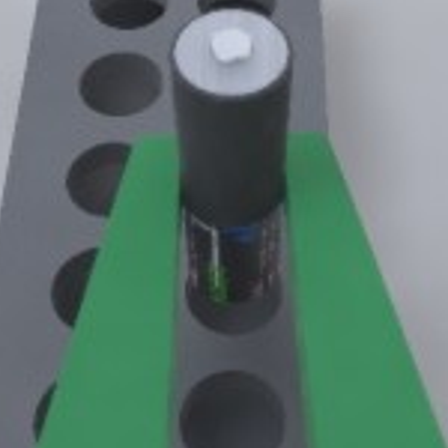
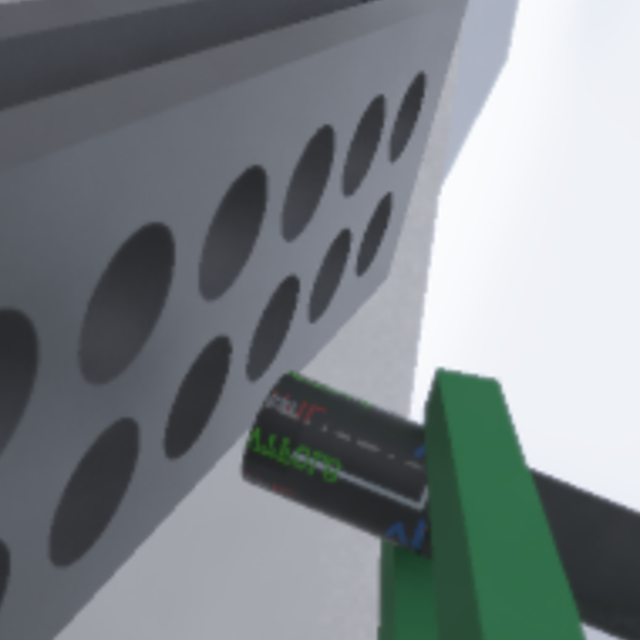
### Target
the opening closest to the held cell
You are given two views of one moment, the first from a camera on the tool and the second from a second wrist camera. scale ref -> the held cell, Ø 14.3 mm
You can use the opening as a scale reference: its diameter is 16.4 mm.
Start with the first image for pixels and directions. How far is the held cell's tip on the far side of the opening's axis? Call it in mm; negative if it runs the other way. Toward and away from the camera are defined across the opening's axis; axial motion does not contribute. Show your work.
The first image: tip at (233, 264), opening at (233, 290)
The second image: tip at (266, 424), opening at (199, 397)
Let g be the gap along the axis, d the offset away from the first image's camera, and s the offset to the right in the first image
s ≈ 0.0 mm
In the first image it looks 4.1 mm out along the axis: 0.46 g + 0.89 d = 4.1
In the second image it looks 8.7 mm out along the axis: 0.95 g + 0.24 d + 0.18 s = 8.7
Solving: g = 9.2 mm, d = -0.1 mm
Answer: -0.1
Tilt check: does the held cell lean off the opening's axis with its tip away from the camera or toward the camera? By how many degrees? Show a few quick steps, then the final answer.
If it were straight, the held cell would be seen about 29° from end-on
It's seen about 29° from end-on
Its rear end leans 29 - 29 = 0°
Answer: 0°
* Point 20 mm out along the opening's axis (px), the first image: (233, 228)
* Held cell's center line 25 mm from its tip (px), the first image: (232, 175)
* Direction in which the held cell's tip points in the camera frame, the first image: [0.00, 0.56, 0.83]
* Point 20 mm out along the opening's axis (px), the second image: (349, 459)
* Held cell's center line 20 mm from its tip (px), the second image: (419, 488)
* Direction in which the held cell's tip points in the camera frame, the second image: [-0.92, -0.36, 0.13]
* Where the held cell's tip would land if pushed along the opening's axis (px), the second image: (199, 396)
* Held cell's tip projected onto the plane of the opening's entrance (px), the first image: (233, 290)
